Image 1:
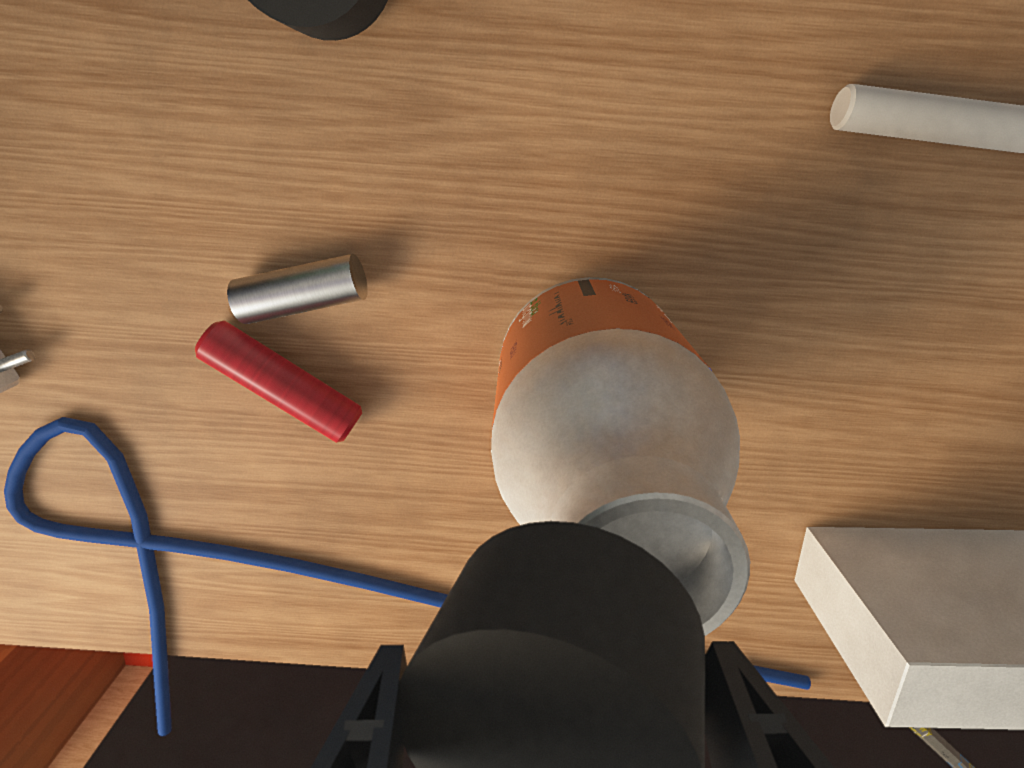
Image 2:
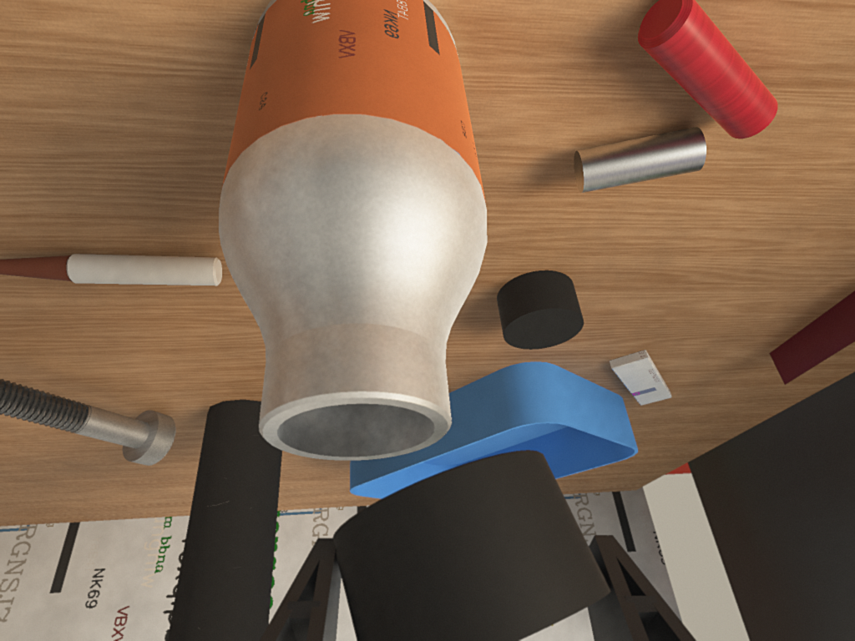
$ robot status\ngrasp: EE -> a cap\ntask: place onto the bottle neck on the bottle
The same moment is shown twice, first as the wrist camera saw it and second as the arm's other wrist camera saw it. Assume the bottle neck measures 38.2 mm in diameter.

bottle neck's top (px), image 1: (650, 580)
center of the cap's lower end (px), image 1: (574, 626)
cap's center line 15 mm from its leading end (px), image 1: (553, 700)
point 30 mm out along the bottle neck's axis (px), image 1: (691, 720)
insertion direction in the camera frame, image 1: [0.02, -0.38, 0.93]
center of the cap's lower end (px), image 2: (441, 499)
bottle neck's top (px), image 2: (357, 433)
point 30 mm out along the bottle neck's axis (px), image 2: (357, 604)
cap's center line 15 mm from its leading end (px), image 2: (471, 582)
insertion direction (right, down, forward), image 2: [-0.07, -0.85, 0.52]
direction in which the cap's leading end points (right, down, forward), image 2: [-0.34, -0.80, 0.49]
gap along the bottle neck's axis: 13.6 mm
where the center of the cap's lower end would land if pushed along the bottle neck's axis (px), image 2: (435, 431)
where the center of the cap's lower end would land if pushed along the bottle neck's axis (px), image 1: (568, 573)
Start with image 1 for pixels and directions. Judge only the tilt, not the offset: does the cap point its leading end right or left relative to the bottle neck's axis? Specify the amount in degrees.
16 deg right
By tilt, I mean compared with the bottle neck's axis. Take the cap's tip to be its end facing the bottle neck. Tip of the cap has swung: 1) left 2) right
2
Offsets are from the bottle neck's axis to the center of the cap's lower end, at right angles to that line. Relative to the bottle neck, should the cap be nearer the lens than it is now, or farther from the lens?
Farther
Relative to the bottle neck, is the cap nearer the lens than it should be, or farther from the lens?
Nearer
